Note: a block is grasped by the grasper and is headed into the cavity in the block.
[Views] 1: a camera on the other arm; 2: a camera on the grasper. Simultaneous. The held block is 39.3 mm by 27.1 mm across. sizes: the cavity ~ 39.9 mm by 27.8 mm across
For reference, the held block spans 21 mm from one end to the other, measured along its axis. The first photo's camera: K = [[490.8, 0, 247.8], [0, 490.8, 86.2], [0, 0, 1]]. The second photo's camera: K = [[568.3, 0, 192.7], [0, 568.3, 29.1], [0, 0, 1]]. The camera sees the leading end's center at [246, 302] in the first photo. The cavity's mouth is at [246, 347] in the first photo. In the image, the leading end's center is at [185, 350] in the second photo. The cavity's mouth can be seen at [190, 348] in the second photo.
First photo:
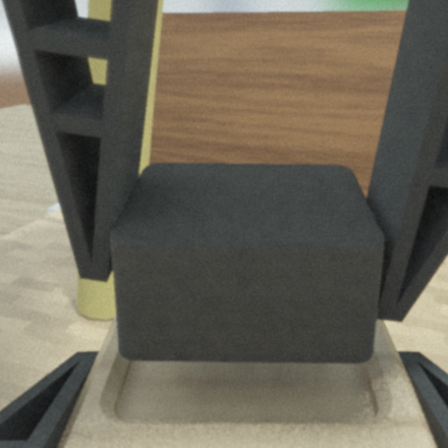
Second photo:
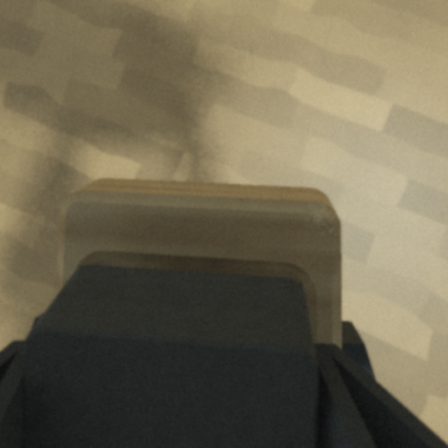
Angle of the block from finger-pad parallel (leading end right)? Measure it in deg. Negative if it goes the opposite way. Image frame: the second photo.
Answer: 8
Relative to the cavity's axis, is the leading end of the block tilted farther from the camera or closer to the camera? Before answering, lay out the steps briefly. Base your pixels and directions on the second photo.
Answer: If it were straight, the block would be seen about 25° from end-on
It's seen about 31° from end-on
Its tail end leans 31 - 25 = 6° farther from the camera, so its leading end points closer to the camera
Answer: closer
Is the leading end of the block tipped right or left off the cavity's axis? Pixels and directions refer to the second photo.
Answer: left
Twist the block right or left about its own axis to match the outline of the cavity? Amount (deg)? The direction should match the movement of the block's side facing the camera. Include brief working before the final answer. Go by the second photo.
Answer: Across its leading end, its midline runs from [73, 341] to [302, 360]
Matched to the cavity, that would run from [73, 341] to [302, 359]
So it's rolled about 0°
Answer: 0°
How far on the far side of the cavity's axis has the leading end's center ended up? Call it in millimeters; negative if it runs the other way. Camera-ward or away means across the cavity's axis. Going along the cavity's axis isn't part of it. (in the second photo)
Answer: -2.5
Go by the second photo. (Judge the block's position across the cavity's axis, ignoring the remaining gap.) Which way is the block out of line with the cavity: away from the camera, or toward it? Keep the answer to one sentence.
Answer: It is out of line toward the camera.
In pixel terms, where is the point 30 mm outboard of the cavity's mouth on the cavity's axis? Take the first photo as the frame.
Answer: [246, 180]
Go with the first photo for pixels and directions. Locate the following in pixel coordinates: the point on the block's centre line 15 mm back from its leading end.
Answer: [247, 226]
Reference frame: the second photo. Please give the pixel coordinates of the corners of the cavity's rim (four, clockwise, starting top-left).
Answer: [85, 260], [304, 275], [304, 443], [78, 419]
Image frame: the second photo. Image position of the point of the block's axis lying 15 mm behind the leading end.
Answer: [171, 412]
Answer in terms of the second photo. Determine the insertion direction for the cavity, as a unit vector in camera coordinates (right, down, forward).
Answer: [0.13, 0.09, 0.99]
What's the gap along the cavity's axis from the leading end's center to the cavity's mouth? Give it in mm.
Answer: 6.8 mm
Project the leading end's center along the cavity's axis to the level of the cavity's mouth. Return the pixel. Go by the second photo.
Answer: [190, 332]
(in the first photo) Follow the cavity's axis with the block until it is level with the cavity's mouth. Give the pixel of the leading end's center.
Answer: [246, 337]
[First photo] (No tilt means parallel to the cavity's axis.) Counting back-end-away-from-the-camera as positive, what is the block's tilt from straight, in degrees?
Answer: -6 degrees
